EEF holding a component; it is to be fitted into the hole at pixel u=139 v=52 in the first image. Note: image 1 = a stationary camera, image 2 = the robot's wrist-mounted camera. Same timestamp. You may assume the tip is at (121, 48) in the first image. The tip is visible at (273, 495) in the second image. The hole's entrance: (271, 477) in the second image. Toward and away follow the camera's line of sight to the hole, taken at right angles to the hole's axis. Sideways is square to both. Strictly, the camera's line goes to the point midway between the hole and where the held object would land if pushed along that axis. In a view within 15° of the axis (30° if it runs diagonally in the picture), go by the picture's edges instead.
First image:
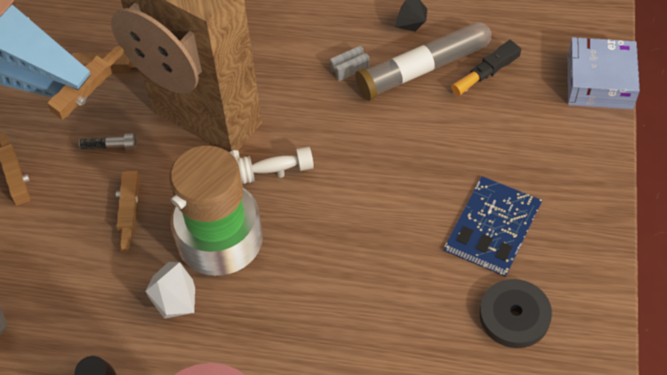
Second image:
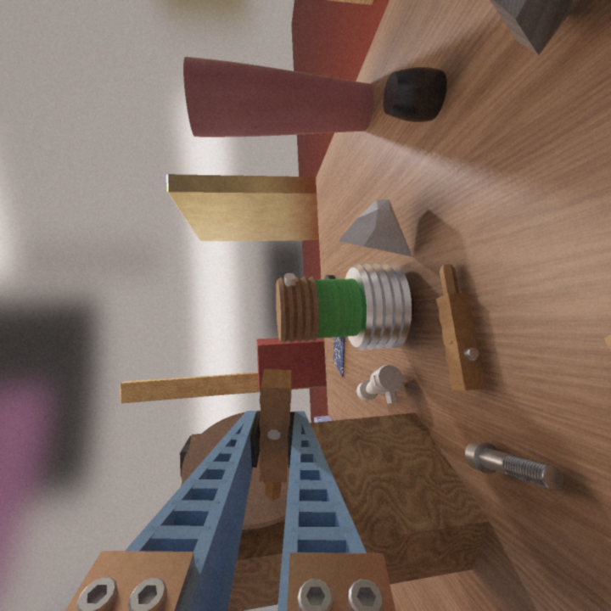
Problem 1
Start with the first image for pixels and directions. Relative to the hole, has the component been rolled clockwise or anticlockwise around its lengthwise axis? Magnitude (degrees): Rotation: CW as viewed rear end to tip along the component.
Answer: 8° clockwise
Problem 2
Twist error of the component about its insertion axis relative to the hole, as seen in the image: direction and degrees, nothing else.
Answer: clockwise 8°
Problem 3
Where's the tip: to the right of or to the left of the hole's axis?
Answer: Left
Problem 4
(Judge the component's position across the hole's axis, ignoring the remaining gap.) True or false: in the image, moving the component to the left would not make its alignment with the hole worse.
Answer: False
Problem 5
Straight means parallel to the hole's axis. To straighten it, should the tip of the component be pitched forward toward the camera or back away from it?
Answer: The tip should be pitched back away from the camera.
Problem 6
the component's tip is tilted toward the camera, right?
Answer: yes
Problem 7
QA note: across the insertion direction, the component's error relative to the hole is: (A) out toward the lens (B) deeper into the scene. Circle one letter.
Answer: B
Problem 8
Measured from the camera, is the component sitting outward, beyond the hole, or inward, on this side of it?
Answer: Outward
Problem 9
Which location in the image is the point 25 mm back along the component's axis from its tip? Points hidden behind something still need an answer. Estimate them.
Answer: (94, 74)
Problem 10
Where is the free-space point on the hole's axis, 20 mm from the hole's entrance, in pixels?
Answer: (119, 73)
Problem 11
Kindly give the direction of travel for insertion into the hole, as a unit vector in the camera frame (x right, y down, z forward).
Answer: [0.56, -0.70, 0.44]
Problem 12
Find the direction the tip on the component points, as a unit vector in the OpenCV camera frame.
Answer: [0.60, -0.70, 0.39]
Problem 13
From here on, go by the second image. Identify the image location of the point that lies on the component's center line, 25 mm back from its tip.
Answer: (274, 453)
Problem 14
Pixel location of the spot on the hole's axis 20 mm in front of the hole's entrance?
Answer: (270, 443)
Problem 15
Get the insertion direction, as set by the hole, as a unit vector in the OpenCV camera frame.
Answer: [-0.02, 0.93, 0.38]
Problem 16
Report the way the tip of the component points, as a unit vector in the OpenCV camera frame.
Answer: [-0.06, 0.91, 0.42]
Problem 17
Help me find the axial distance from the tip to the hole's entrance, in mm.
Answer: 4
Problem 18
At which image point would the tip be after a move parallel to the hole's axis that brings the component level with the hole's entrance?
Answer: (273, 502)
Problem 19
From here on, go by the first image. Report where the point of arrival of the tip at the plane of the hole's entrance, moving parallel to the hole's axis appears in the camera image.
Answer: (124, 44)
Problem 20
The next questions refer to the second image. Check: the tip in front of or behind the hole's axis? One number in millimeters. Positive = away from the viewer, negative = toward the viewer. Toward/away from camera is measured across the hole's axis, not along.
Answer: -12
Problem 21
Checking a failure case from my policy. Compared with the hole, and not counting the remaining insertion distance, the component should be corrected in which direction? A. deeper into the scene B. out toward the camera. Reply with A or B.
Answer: A
